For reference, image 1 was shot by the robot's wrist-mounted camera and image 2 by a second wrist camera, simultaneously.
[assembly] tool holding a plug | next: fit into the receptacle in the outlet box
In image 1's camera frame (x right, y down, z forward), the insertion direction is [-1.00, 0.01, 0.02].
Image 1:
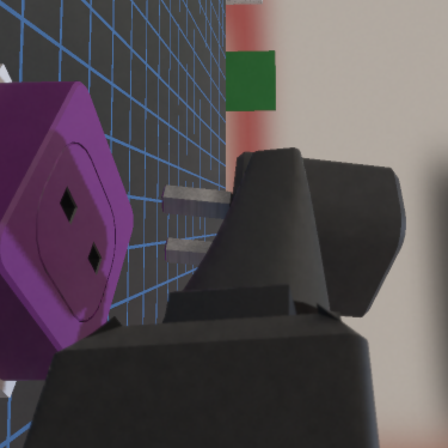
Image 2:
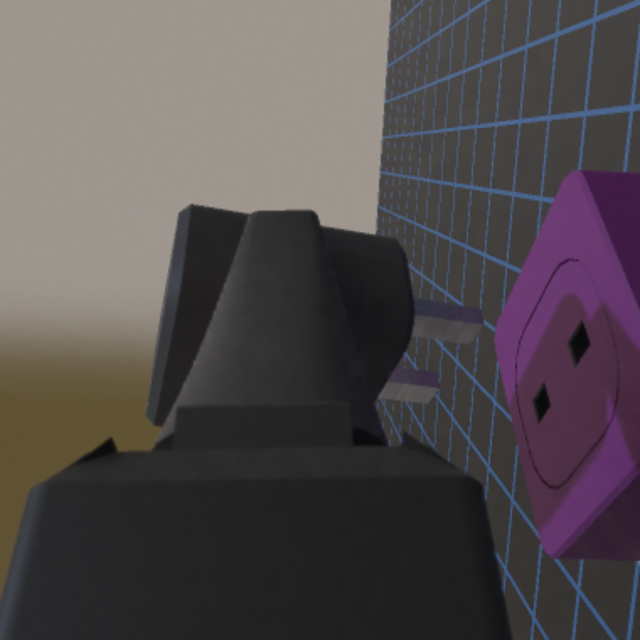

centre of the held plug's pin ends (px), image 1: (164, 225)
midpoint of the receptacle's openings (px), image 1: (82, 233)
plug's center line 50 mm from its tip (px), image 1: (347, 243)
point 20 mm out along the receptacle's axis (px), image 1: (158, 232)
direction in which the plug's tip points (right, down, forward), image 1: [-0.99, -0.11, -0.10]
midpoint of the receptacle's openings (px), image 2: (558, 375)
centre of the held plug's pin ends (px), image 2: (454, 359)
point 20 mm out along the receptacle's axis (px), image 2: (461, 371)
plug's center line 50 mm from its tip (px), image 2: (209, 325)
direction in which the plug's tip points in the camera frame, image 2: [0.97, 0.16, 0.17]
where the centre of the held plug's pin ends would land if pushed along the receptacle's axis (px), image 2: (556, 362)
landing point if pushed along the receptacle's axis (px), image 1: (86, 226)
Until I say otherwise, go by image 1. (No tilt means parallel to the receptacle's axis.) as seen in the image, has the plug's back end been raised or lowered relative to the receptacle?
it's been lowered.
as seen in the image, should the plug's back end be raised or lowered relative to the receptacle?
it should be raised.
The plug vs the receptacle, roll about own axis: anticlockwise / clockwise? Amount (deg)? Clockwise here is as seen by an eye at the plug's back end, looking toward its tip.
anticlockwise, 1 degree
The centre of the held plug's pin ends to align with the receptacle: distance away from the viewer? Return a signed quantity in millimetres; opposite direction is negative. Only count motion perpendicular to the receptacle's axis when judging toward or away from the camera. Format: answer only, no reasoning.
-2
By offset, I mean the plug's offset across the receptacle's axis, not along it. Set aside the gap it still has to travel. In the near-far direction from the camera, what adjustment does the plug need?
Move it nearer the camera.
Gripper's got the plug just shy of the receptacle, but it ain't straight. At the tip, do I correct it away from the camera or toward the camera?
Away
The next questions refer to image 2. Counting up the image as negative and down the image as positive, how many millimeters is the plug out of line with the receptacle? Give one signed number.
-2 mm
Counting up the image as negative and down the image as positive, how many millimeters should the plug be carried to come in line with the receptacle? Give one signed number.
+2 mm
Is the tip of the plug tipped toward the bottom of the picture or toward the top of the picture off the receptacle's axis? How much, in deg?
down, 5 degrees
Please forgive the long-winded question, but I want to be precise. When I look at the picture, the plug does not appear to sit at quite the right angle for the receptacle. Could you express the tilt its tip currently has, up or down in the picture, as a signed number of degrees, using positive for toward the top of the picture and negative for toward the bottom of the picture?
-5°
